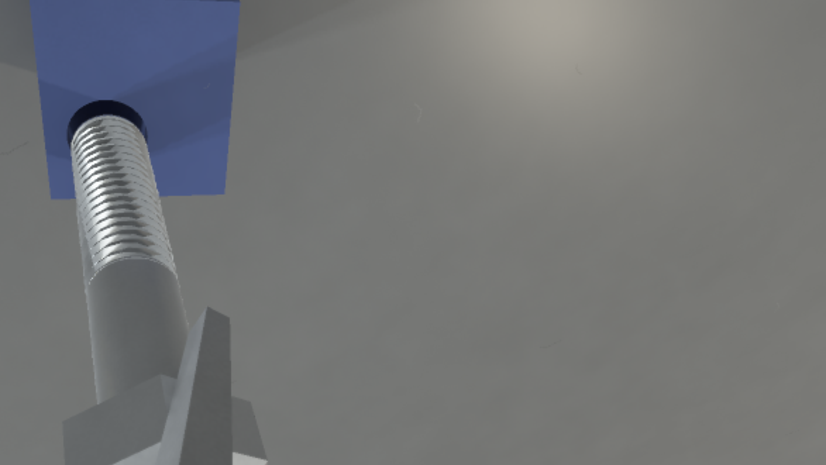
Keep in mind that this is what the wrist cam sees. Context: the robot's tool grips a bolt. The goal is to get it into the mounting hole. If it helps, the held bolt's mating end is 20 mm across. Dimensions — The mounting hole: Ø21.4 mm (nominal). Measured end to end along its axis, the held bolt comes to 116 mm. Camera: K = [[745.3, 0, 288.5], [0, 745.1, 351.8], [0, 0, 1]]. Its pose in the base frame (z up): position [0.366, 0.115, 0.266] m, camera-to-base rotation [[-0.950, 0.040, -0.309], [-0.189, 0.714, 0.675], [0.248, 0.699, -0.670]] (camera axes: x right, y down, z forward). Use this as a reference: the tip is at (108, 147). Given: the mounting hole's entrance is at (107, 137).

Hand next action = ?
It's lined up and straight, so slide it straight in.
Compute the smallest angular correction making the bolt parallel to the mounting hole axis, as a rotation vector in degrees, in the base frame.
[0, 0, 0]
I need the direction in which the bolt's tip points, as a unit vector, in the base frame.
[0.00, 0.00, -1.00]
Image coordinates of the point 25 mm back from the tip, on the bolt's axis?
(117, 199)
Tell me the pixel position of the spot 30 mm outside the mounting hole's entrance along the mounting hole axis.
(118, 199)
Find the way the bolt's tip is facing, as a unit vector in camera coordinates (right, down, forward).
[-0.25, -0.70, 0.67]
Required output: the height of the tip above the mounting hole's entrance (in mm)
5.0 mm
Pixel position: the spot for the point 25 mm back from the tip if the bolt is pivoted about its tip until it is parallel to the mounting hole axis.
(117, 200)
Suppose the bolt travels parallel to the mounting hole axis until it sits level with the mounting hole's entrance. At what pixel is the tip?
(107, 137)
